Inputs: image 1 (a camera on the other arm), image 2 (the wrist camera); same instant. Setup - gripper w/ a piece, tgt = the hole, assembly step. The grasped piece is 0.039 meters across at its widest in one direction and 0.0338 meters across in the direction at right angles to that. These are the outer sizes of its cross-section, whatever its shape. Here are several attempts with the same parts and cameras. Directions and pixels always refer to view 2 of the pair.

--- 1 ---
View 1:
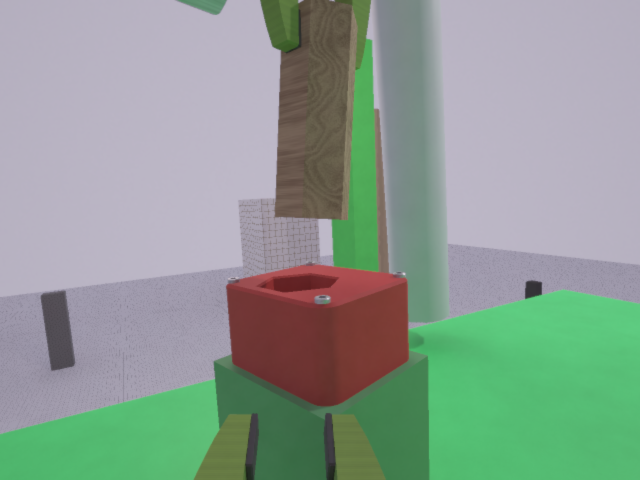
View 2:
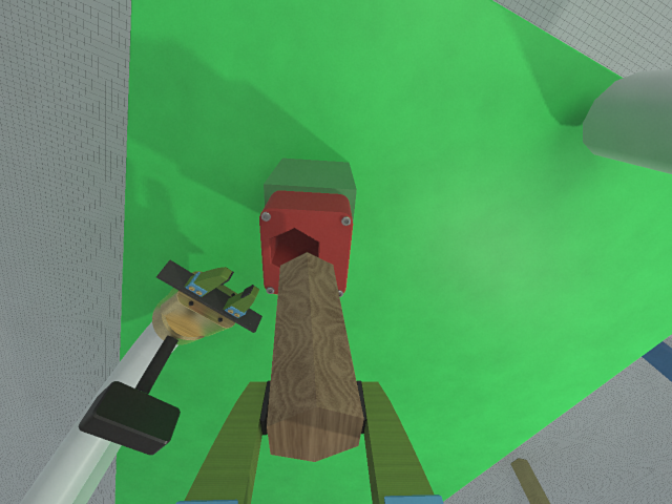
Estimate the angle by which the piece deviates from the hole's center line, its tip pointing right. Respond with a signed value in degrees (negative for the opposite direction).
-6
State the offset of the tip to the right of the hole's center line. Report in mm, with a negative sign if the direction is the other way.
11.5
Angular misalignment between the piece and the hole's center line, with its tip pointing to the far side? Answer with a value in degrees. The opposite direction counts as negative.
-1
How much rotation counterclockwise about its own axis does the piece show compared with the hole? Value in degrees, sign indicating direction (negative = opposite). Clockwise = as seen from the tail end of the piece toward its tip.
1
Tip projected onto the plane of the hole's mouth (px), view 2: (309, 254)
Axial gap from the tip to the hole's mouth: 31.0 mm

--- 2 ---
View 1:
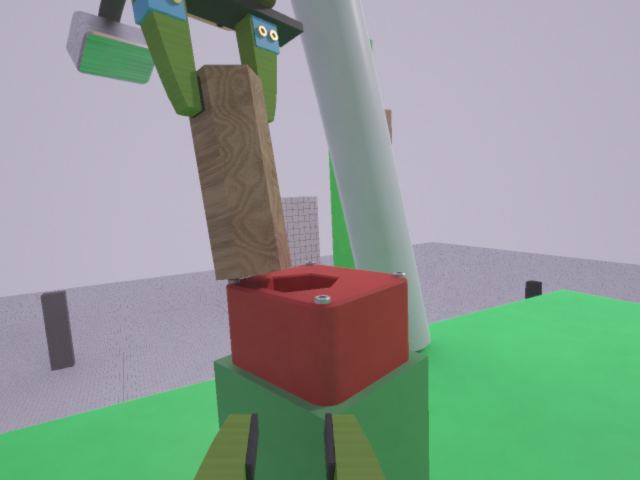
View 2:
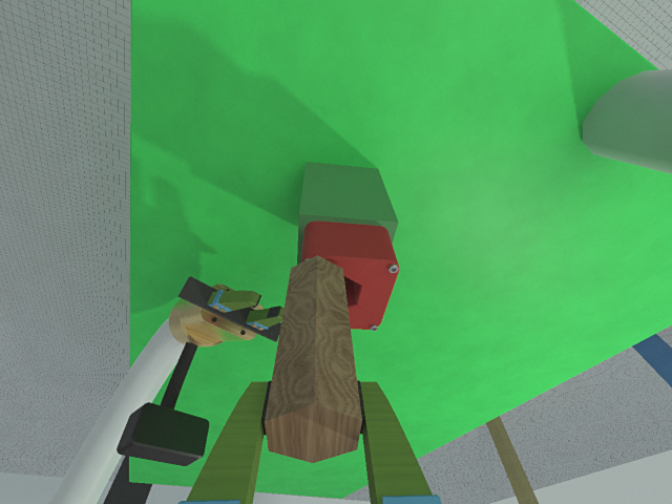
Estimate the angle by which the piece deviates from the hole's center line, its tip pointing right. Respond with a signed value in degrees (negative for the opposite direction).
-1
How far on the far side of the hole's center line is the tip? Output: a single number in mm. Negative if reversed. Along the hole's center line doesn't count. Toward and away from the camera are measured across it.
-18.7
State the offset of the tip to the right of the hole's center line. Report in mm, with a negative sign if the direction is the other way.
-11.9
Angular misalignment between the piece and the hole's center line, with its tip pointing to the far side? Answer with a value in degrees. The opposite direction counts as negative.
9
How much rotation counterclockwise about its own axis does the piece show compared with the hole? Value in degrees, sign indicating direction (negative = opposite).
3
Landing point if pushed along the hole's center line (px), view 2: (316, 275)
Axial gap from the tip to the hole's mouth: 4.9 mm

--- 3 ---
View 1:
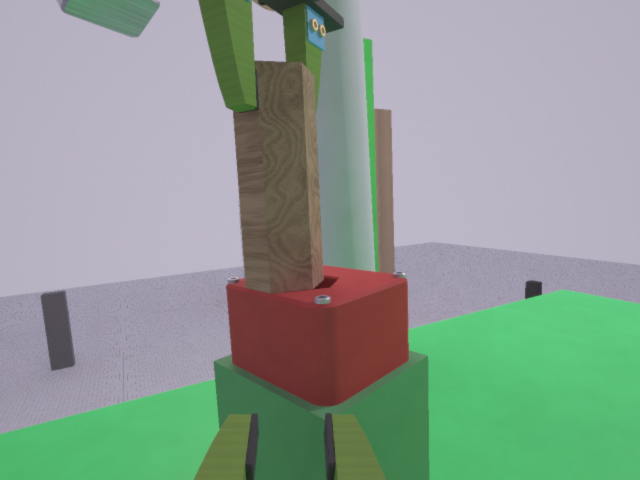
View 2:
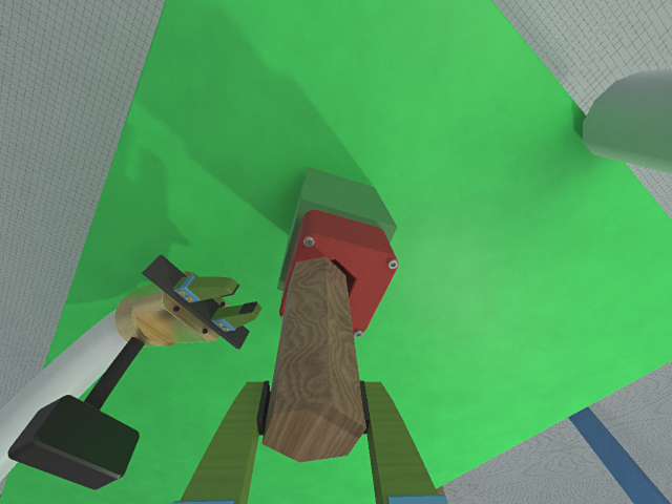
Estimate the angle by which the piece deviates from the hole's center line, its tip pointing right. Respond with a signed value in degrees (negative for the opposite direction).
0
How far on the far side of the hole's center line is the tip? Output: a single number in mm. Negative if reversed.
-4.0
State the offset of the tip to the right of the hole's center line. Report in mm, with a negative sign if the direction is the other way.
-6.0
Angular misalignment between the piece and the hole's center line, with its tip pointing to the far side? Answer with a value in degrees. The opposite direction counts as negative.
0
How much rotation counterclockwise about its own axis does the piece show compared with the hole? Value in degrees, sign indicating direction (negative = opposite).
-1
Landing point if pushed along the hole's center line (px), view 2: (316, 280)
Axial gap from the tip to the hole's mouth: 0.2 mm

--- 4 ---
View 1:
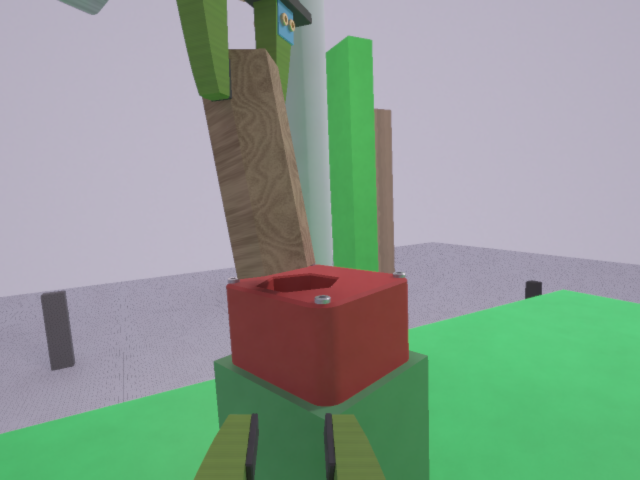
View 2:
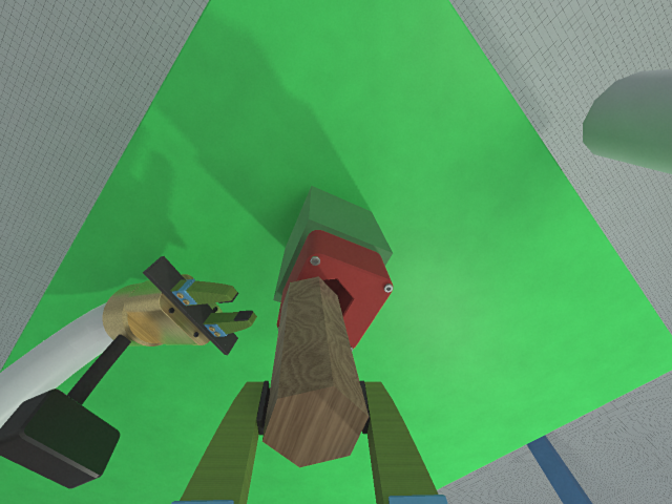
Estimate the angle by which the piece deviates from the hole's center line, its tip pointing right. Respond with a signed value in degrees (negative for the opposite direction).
-3
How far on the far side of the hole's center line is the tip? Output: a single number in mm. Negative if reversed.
-5.8
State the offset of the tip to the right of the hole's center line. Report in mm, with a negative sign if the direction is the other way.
-10.6
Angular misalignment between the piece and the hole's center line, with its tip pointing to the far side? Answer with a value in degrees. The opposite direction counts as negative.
10
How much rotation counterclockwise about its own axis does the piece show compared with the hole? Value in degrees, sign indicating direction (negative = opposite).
5
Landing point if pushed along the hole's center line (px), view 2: (309, 295)
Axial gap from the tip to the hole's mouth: 7.5 mm

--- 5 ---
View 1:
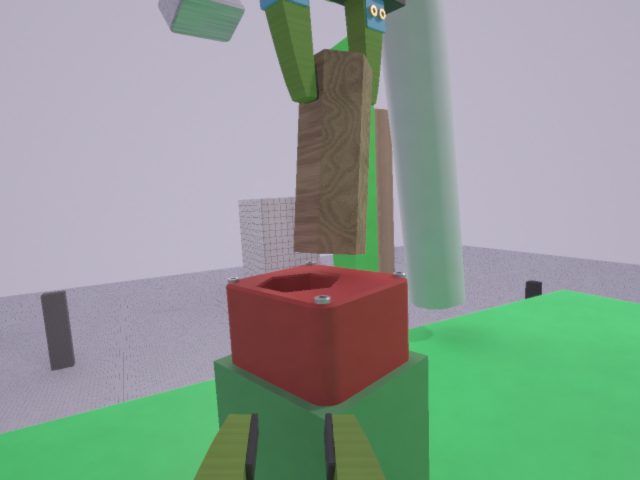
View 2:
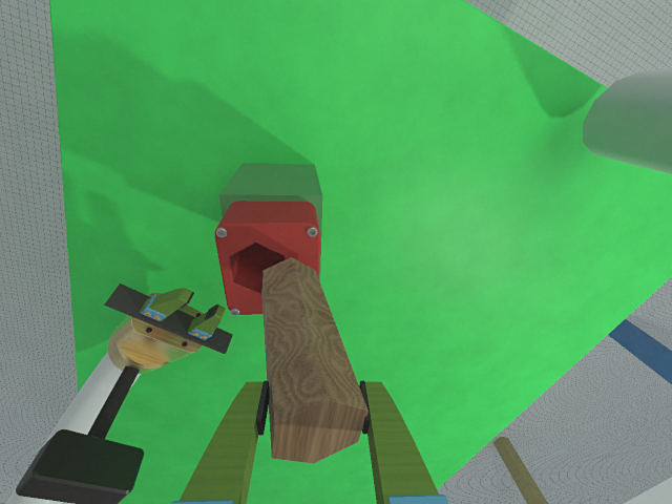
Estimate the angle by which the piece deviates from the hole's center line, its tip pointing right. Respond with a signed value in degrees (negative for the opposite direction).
-8
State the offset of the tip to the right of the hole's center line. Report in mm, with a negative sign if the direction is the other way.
21.0
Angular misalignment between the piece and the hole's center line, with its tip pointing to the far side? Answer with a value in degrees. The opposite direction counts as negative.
2
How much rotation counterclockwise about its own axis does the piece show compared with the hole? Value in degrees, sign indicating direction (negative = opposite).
-6
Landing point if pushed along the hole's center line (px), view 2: (289, 272)
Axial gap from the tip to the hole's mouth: 12.0 mm

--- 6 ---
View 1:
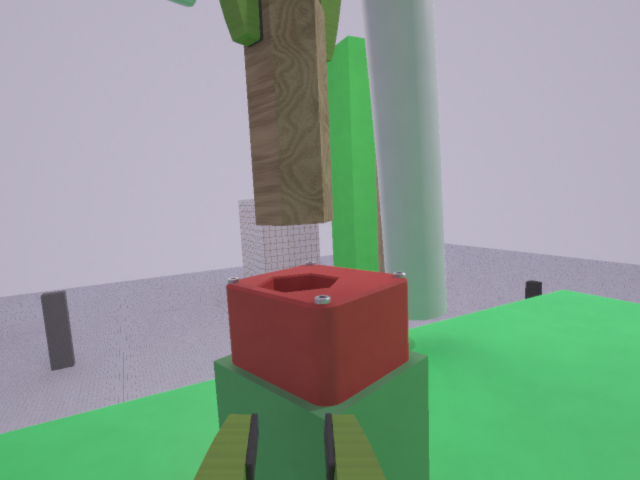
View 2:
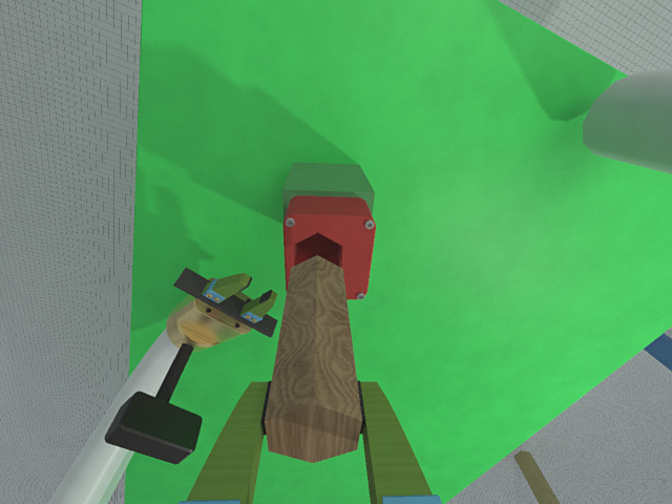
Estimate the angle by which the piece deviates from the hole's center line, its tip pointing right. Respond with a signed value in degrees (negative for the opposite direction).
0
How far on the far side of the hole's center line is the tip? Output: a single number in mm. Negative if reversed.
0.0
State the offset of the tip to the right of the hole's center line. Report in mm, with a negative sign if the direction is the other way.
0.0
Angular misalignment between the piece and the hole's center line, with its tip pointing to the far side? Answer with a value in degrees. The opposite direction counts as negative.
0
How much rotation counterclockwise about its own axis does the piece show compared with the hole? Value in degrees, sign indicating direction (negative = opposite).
0
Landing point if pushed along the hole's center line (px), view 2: (317, 257)
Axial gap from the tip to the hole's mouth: 29.8 mm
